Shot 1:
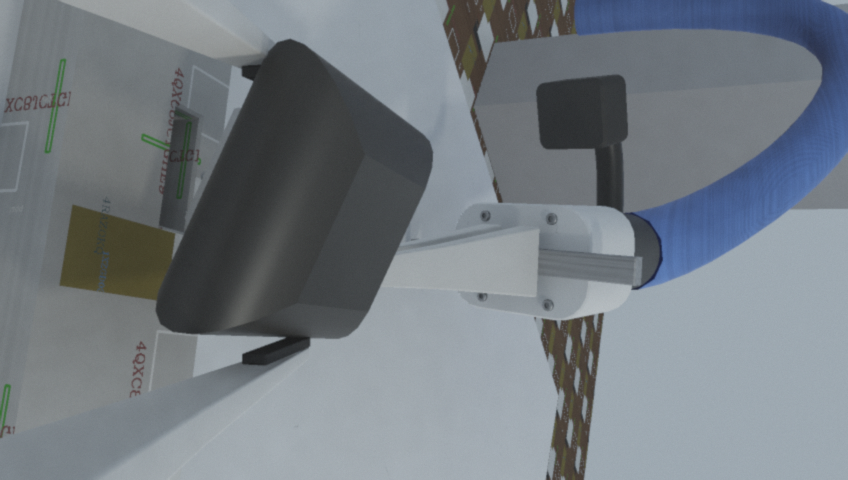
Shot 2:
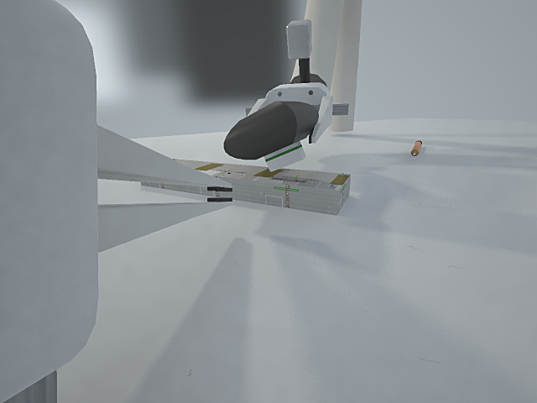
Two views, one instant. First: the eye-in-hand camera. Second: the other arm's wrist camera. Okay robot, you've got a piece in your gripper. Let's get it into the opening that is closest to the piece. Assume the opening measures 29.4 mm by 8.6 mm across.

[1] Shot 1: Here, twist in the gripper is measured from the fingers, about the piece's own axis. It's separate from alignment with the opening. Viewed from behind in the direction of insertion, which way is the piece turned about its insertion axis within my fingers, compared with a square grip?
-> Clockwise
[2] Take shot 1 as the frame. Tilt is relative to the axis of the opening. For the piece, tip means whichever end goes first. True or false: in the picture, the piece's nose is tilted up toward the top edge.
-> True
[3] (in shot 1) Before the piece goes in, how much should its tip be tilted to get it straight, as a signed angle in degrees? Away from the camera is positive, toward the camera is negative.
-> -6.2°
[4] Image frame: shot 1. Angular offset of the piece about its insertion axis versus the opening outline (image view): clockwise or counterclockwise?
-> counterclockwise
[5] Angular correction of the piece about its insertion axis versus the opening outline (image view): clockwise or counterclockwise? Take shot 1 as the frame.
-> clockwise
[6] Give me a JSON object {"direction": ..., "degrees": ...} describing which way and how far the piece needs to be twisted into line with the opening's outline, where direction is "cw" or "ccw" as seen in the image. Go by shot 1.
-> {"direction": "cw", "degrees": 2.4}
